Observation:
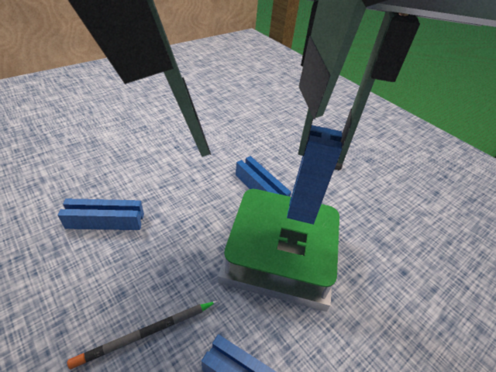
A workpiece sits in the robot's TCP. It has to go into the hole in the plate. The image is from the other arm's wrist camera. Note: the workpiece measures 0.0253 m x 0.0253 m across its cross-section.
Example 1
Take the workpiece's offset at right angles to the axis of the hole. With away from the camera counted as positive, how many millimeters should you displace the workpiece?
-2 mm
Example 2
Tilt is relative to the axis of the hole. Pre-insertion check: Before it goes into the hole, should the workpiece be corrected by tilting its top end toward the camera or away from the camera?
Its top end should be tilted 3° toward the camera.
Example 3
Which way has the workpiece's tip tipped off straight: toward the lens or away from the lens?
Toward the lens, by 3°.
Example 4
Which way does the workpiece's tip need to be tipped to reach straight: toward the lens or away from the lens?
Away from the lens, by 3°.
